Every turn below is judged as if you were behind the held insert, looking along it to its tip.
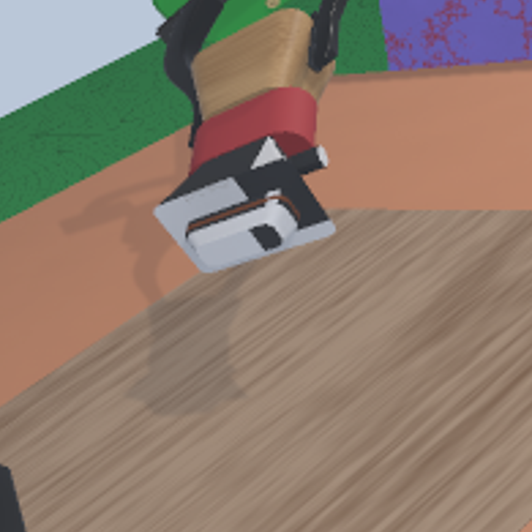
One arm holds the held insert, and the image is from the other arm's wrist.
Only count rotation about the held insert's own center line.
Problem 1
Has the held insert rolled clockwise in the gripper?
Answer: no
